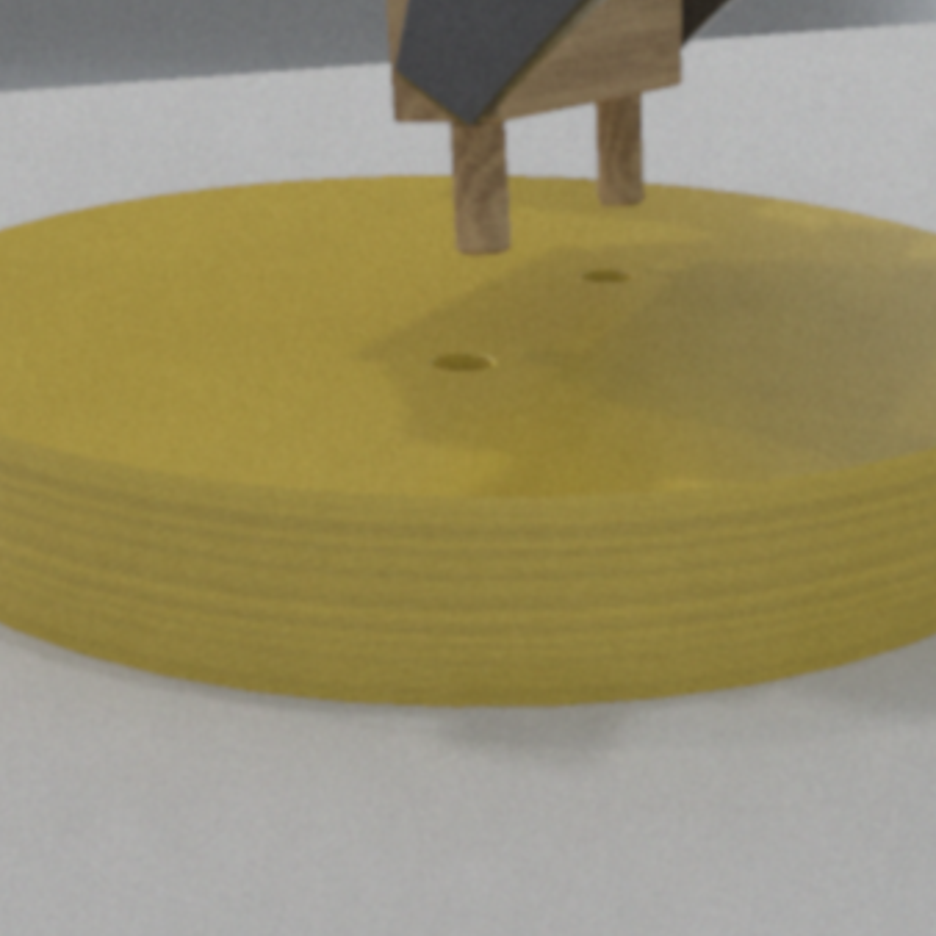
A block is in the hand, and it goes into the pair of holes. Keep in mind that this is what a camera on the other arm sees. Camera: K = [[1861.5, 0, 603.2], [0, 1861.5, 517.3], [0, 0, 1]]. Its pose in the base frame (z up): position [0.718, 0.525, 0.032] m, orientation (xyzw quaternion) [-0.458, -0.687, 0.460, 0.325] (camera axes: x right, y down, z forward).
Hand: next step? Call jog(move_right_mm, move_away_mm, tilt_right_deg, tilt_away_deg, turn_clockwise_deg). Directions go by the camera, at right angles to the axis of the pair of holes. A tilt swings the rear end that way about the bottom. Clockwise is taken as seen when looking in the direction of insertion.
jog(-2.0, -5.5, 3, -5, 1)
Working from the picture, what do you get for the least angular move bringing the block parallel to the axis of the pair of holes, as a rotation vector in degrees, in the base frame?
[-5, 4, 0]
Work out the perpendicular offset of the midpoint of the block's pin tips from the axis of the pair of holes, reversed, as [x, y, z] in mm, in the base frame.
[5.8, 0.3, 0.0]
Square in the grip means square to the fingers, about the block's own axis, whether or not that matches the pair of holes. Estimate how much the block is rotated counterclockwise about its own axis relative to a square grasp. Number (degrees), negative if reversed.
0.2
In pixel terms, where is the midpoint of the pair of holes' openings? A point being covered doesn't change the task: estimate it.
(540, 315)
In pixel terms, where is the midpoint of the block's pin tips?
(558, 226)
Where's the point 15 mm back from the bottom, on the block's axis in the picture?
(553, 97)
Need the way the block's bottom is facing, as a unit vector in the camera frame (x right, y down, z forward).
[0.03, 0.96, 0.28]
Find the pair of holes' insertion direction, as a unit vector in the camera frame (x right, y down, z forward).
[-0.03, 0.93, 0.37]
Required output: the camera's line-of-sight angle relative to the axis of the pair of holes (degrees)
74.8°
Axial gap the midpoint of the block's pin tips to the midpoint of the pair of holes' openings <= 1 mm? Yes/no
No
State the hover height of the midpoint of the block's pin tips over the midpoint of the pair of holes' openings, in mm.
9.5 mm
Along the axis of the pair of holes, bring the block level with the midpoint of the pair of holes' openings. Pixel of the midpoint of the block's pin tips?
(557, 303)
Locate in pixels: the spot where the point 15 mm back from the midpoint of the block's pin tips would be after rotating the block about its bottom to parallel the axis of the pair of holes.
(560, 99)
